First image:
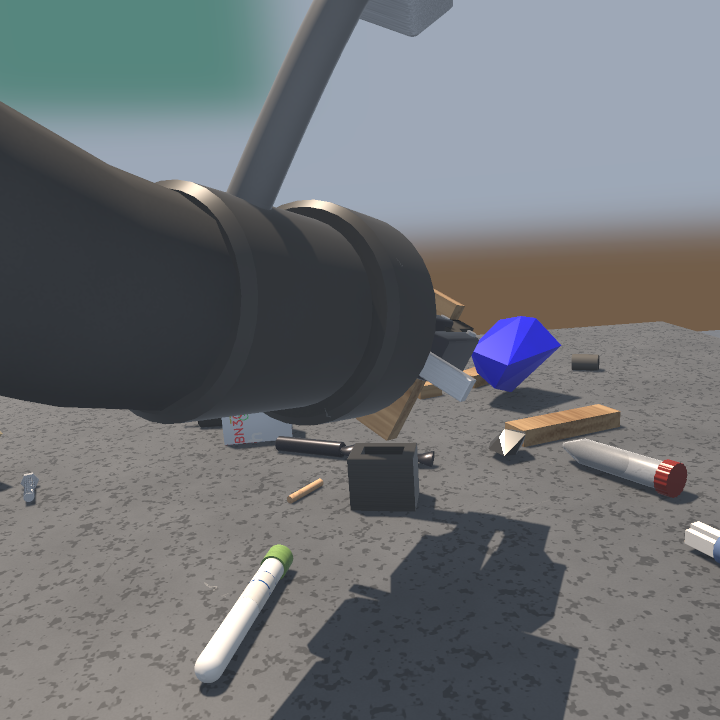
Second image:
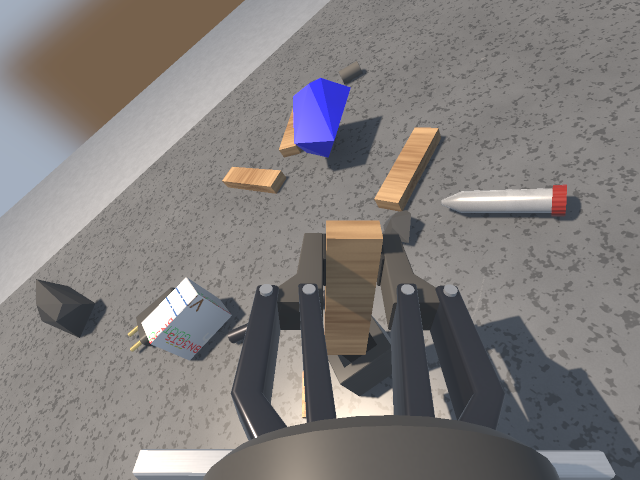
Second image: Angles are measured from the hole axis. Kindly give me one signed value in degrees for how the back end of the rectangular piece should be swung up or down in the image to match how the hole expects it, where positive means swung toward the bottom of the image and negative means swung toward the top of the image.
+12.6°
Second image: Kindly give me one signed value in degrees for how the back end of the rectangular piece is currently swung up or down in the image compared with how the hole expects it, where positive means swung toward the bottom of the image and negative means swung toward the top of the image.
-12.6°
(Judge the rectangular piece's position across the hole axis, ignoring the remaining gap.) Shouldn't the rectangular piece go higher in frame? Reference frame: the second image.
Yes
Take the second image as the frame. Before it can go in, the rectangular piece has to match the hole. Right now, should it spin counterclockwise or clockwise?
counterclockwise
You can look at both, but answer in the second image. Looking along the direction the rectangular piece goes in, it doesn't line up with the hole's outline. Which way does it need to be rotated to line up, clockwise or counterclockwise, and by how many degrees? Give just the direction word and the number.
counterclockwise 23.2
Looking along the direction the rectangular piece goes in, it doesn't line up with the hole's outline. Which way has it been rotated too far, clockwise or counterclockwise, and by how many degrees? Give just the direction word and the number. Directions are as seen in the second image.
clockwise 23.2
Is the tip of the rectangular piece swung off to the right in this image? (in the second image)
No.
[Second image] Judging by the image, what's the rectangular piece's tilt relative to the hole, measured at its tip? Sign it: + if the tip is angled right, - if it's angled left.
-25.5°
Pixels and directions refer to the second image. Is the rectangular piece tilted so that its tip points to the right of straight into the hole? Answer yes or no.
no
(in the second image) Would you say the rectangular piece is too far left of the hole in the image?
Yes
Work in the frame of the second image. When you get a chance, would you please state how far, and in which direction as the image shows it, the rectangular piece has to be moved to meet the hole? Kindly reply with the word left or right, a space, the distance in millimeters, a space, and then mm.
right 1.3 mm
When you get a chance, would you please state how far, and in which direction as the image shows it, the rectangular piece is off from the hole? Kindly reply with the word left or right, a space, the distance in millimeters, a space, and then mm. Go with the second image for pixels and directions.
left 1.3 mm
